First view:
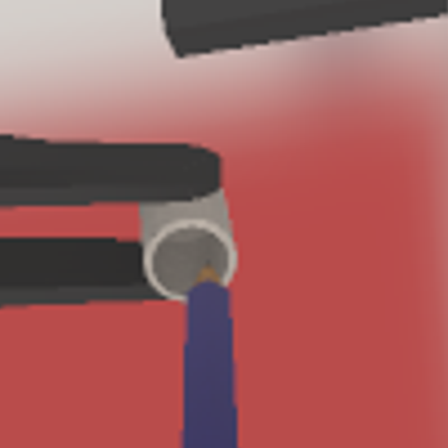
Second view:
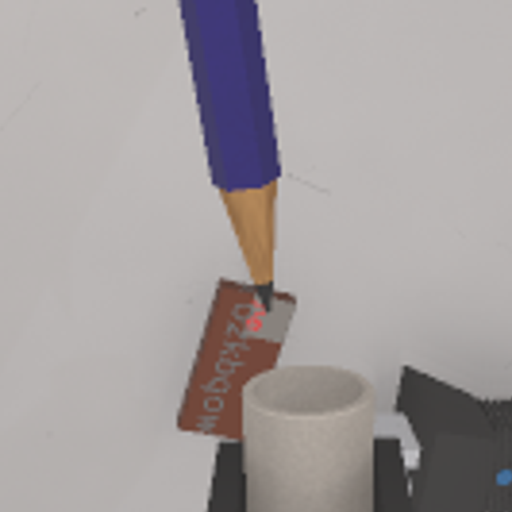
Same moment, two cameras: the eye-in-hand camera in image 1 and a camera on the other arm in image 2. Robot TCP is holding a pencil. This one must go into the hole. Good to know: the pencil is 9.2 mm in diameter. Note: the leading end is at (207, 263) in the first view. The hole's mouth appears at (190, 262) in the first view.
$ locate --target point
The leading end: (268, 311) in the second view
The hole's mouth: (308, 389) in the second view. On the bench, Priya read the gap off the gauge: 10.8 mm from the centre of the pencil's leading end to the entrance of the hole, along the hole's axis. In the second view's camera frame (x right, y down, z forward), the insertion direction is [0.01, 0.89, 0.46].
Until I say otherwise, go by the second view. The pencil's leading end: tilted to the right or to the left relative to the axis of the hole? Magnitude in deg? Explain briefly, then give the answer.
Leading end at (268, 311)
30 mm back along its center line: (232, 91)
If it were straight, that would be at (260, 85)
The difference has a component of 28.1 px to the left
At about 7.95 px/mm, that's 28.1 / 7.95 = 3.5 mm
Its rear end leans asin(3.5 / 30) = 7° that way, so its leading end points to the right
Answer: Right, 7°
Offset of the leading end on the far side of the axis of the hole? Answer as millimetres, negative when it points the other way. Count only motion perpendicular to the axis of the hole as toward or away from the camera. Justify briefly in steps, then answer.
The second view: leading end at (268, 311), hole at (308, 389)
The first view: leading end at (207, 263), hole at (190, 262)
Let g be the gap along the axis, d the offset away from the second view's camera, and s the offset to the right in the second view
s ≈ -5.3 mm
In the second view it looks 10.9 mm out along the axis: 0.92 g + 0.4 d + 0.01 s = 10.9
In the first view it looks 3.3 mm across the axis (right is positive): 0.99 d - 0.1 s = 3.3
Solving: g = 10.7 mm, d = 2.8 mm
Answer: 2.8
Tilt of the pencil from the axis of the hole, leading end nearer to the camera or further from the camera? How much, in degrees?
Further, 4°
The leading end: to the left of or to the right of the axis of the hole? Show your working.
Leading end at (268, 311), hole at (308, 389)
Gap along the axis ≈ 10.8 mm
Pushed straight in, it lands at (270, 382)
Its miss has a component of 37.2 px to the left
Scale that way ≈ 6.98 px/mm
Offset = 37.2 / 6.98 = 5.3 mm
Answer: Left
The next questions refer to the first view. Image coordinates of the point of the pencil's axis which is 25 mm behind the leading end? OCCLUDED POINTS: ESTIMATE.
(208, 316)
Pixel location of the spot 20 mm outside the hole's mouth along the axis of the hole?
(198, 312)
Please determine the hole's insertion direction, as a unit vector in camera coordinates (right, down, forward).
[-0.06, -0.63, 0.78]
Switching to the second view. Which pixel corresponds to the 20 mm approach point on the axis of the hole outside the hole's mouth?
(305, 251)
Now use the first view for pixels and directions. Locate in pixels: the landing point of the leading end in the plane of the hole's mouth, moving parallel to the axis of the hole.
(203, 237)
